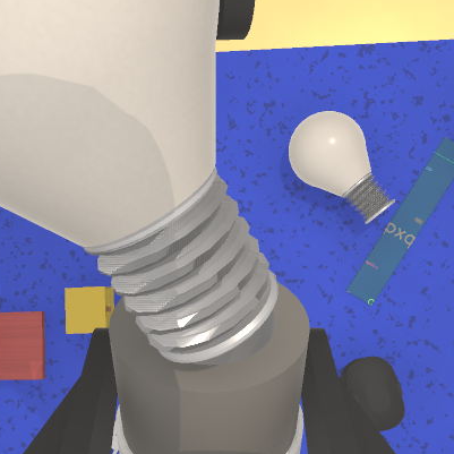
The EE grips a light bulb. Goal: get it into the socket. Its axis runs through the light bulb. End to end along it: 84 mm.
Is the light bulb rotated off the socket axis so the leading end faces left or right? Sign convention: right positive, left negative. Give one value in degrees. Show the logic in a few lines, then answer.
Leading end at [217, 314]
50 mm back along its center line: [56, 55]
If it were straight, that would be at [219, 13]
The difference has a component of 168.5 px left
At about 7.35 px/mm, that's 168.5 / 7.35 = 22.9 mm
Its back end leans asin(22.9 / 50) = 27° that way, so its leading end points right
Final answer: 27
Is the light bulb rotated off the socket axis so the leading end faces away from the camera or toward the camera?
toward
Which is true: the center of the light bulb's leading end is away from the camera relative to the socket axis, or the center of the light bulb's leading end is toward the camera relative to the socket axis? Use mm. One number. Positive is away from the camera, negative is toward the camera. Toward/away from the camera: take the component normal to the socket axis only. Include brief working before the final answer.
Leading end at [217, 314], socket at [209, 318]
Gap along the axis ≈ 6.3 mm
Pushed straight in, it lands at [216, 341]
Its miss has a component of 22.7 px toward the camera
Scale that way ≈ 3.27 px/mm
Offset = 22.7 / 3.27 = 6.9 mm
Final answer: -6.9
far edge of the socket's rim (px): [209, 281]
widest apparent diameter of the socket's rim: 133 px
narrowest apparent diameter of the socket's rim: 83 px
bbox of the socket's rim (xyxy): [142, 281, 275, 364]
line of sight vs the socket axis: 51°
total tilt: 27°
